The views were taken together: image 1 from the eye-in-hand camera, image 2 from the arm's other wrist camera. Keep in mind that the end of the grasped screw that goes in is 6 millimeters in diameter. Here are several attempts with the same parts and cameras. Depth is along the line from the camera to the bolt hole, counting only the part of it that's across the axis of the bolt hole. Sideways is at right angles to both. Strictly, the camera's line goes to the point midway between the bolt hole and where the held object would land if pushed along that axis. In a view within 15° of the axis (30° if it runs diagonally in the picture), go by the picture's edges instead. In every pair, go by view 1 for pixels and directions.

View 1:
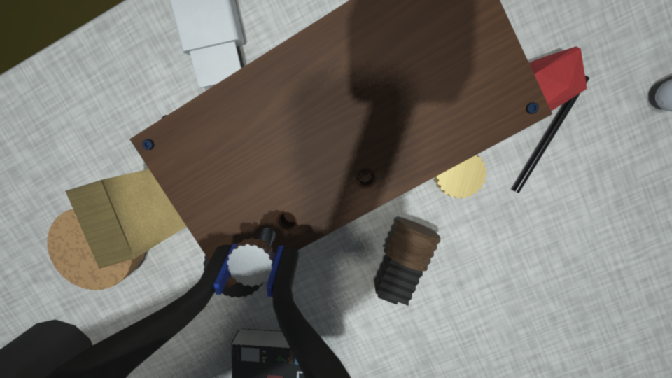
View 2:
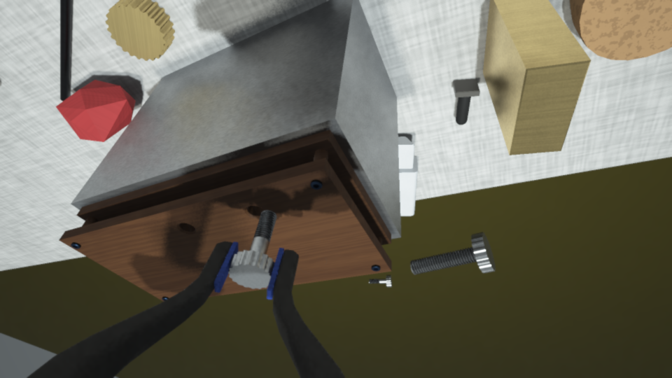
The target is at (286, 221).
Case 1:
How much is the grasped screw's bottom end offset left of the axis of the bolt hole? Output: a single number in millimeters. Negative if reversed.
+6.4
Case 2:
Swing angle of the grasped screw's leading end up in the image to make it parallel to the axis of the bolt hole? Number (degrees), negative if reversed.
-4
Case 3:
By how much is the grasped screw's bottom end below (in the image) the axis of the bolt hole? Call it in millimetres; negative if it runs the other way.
+4.1
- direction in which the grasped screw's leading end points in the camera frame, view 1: [0.04, -0.26, 0.96]

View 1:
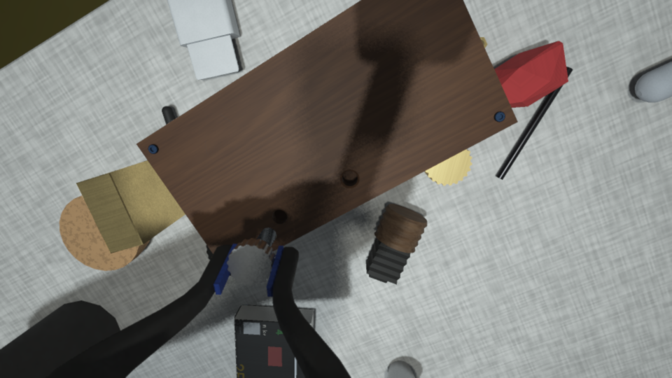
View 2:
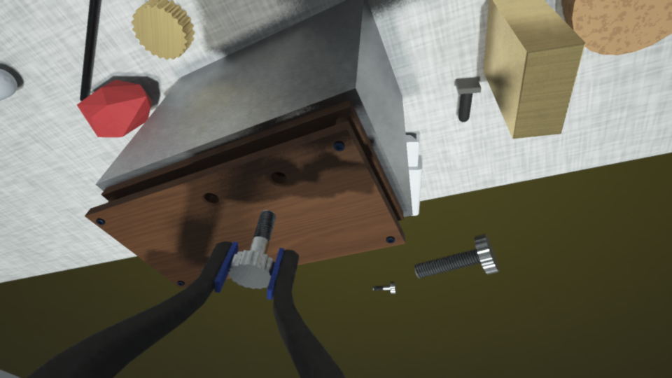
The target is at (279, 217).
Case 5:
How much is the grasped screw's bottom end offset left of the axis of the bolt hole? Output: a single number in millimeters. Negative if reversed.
0.0
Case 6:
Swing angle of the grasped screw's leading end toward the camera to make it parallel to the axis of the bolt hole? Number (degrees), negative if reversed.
0
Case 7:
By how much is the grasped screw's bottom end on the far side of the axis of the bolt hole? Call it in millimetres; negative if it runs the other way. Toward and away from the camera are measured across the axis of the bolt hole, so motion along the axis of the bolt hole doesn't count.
0.0
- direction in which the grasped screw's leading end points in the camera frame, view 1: [0.05, -0.26, 0.96]

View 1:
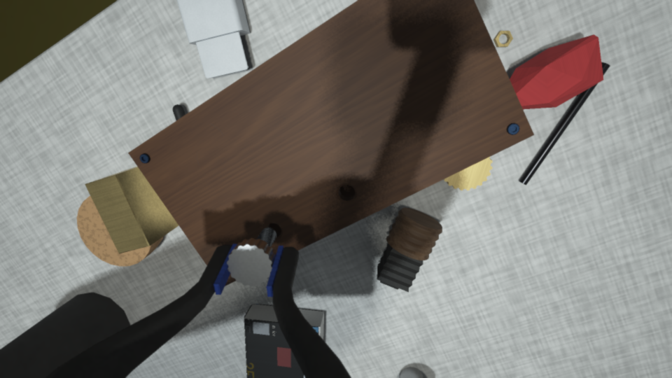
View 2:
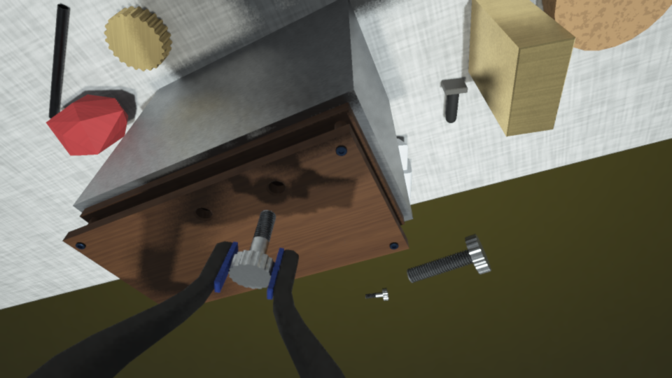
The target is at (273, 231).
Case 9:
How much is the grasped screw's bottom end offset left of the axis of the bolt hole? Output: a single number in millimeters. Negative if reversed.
-1.8
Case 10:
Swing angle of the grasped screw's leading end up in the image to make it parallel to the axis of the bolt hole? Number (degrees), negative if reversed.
+2
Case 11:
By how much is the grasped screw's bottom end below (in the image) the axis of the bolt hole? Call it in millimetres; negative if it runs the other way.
-3.4
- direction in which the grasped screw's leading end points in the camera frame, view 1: [0.05, -0.26, 0.96]

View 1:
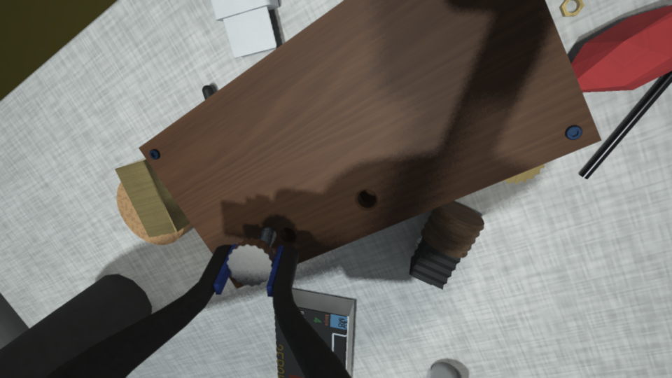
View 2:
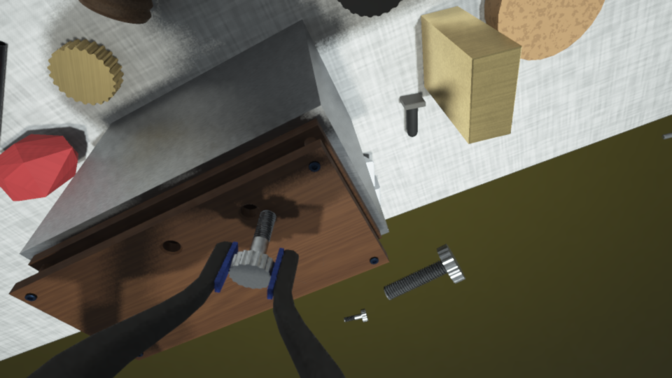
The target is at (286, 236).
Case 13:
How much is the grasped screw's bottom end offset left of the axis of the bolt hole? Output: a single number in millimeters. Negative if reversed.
+5.6
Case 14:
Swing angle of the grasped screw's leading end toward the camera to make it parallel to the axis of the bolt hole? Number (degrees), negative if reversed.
+12
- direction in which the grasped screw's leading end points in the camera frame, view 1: [0.05, -0.26, 0.96]

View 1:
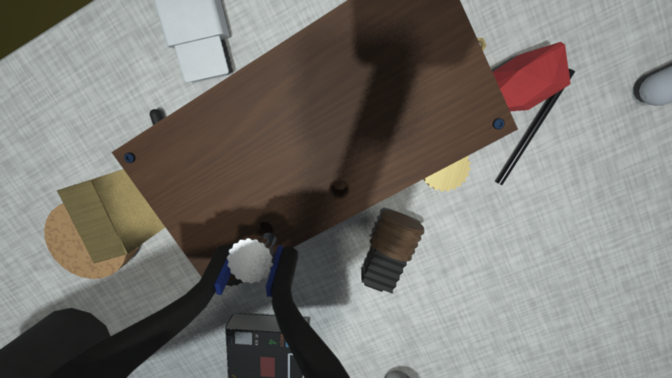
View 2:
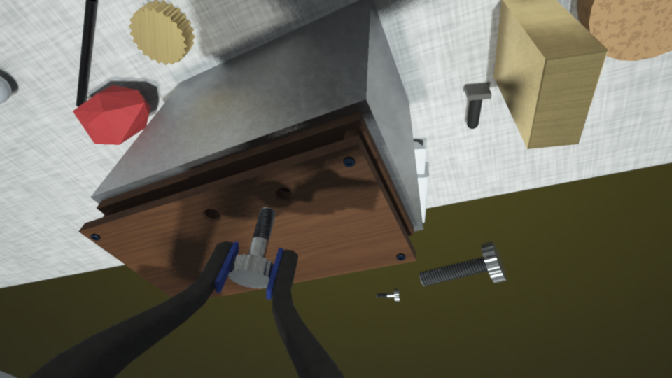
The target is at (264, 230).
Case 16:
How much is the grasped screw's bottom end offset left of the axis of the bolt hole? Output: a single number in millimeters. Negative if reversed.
-4.0
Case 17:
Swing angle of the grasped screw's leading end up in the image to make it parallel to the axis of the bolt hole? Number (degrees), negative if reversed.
+8
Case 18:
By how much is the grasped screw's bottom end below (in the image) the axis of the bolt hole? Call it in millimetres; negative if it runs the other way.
+0.2
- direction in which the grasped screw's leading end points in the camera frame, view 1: [0.04, -0.13, 0.99]

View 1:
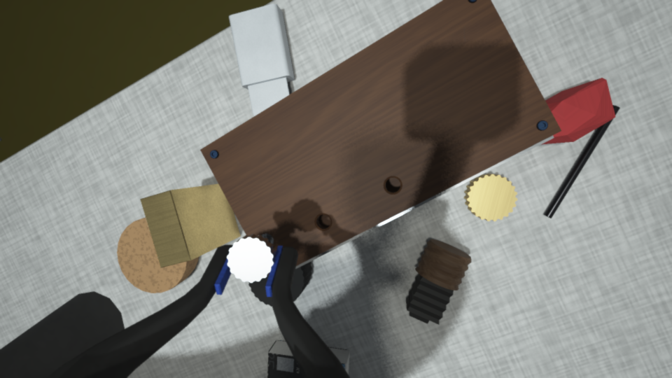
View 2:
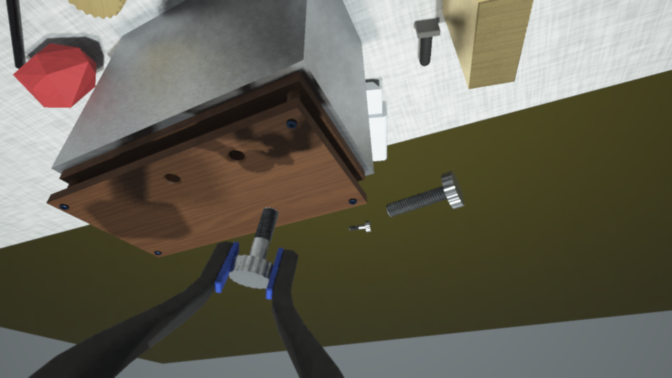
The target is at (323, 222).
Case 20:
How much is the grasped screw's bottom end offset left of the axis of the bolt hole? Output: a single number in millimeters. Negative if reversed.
+16.7
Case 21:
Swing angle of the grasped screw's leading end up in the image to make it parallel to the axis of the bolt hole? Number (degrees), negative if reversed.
-1
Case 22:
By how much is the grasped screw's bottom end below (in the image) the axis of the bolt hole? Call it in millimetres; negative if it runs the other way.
+3.0
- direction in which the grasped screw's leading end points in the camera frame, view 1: [0.00, -0.10, 1.00]
